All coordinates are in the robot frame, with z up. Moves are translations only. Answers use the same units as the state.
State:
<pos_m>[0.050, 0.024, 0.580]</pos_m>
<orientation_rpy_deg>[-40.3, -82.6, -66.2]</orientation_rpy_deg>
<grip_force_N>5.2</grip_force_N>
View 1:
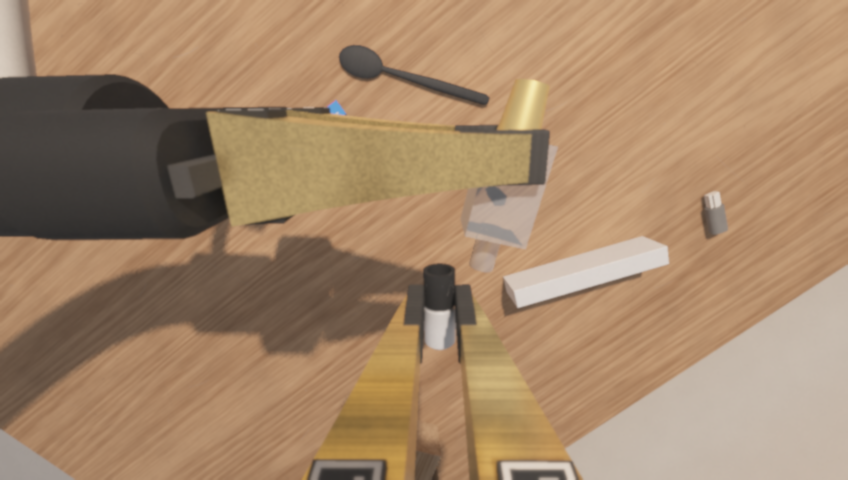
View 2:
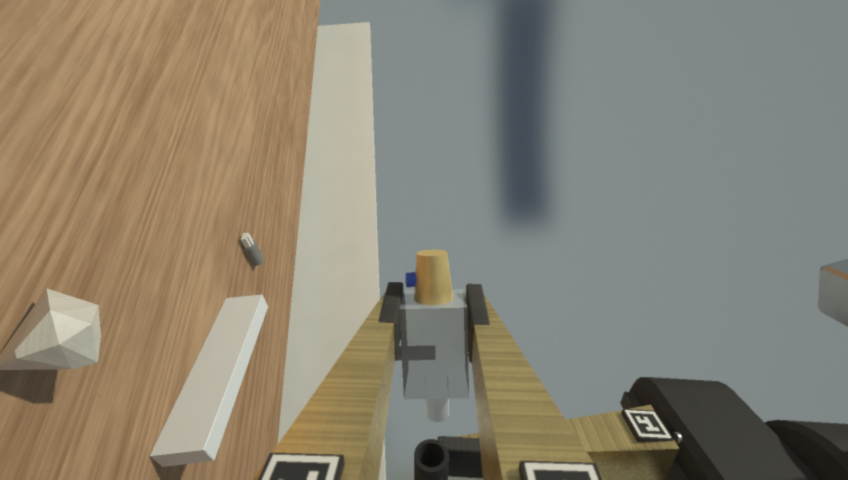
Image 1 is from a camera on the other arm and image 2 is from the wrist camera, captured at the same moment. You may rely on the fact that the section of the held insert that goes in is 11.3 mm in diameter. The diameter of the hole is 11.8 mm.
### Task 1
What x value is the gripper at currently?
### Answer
0.050

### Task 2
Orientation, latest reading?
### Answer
[-40.3, -82.6, -66.2]
